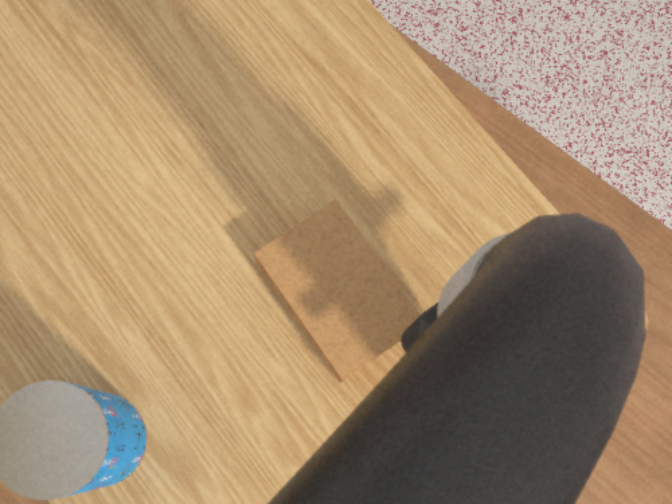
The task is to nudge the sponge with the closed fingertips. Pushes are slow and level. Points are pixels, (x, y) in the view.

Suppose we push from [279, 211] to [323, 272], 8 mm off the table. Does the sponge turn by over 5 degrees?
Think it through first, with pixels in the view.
In the view, it goes mostly down.
The center of mass is at [337, 291].
The push's line passes through the center of mass.
Pushing down, through the center of mass, slides it with almost no turn.
Answer: No
